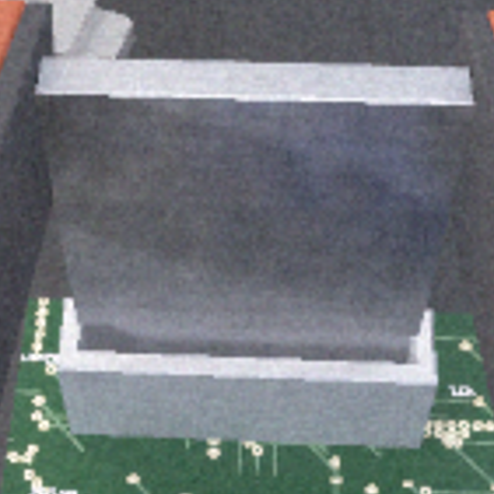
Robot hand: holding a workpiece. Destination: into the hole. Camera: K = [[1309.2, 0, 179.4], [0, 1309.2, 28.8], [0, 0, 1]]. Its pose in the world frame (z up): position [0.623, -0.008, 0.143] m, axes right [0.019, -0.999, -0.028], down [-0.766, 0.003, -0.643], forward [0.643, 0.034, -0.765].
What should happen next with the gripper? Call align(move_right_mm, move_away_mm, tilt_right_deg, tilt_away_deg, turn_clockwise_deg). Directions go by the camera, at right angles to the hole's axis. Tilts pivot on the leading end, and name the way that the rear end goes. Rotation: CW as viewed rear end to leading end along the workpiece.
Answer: align(0.0, -0.2, 0, 0, 0)
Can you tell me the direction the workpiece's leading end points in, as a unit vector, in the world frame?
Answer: [0.00, 0.00, -1.00]
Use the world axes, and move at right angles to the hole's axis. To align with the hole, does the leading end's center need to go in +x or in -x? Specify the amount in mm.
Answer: -x, 0.2 mm
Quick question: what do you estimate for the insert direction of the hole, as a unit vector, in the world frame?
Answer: [0.00, 0.00, -1.00]
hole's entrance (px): (246, 337)
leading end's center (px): (247, 314)
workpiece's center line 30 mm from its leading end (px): (251, 129)
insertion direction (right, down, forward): [0.03, 0.64, 0.77]
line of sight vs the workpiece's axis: 28°
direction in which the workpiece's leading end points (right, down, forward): [0.03, 0.64, 0.77]
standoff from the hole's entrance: 4.4 mm
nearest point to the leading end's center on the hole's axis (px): (247, 316)
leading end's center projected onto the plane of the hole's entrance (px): (246, 335)
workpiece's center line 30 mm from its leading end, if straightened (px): (251, 129)
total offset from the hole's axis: 0.2 mm
